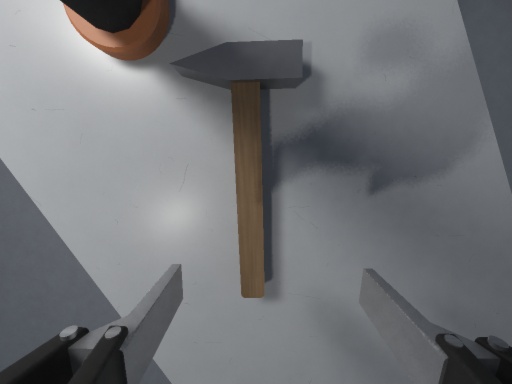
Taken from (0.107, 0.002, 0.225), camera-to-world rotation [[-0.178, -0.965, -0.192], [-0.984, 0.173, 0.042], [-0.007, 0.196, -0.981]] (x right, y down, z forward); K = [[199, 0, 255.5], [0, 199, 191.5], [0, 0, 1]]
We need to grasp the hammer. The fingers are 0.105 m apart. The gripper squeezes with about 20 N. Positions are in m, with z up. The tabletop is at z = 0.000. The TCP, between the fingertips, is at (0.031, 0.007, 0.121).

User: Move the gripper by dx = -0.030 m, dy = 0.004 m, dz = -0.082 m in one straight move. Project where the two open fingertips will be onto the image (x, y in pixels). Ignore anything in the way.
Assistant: (215, 257) and (317, 259)

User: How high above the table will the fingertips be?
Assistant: 0.039 m

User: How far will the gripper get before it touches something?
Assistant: All the way

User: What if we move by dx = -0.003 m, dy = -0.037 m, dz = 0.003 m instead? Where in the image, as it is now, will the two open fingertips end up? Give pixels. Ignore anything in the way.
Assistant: (244, 279) and (430, 283)

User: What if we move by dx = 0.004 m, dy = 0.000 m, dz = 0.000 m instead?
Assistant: (180, 275) and (360, 279)

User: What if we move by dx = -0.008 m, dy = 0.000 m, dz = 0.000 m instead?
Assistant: (185, 293) and (361, 297)

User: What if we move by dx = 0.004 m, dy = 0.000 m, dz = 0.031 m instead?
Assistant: (153, 319) and (397, 325)

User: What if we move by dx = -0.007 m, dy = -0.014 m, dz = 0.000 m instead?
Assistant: (208, 287) and (385, 292)

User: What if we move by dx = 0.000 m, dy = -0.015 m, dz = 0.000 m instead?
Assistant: (207, 277) and (386, 281)

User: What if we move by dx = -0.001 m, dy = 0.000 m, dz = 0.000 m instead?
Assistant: (182, 282) and (361, 286)
